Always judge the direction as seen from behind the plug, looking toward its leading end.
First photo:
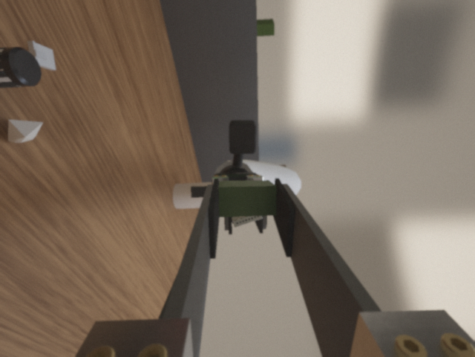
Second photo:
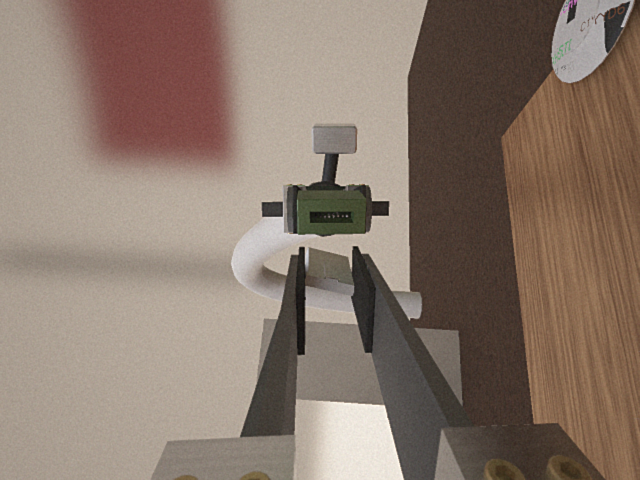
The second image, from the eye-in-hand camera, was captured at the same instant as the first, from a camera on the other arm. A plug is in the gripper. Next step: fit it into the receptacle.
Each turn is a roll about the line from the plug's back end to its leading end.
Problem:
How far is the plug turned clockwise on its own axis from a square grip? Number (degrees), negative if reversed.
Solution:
16.4

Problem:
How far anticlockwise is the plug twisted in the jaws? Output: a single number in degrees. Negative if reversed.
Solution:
-16.4
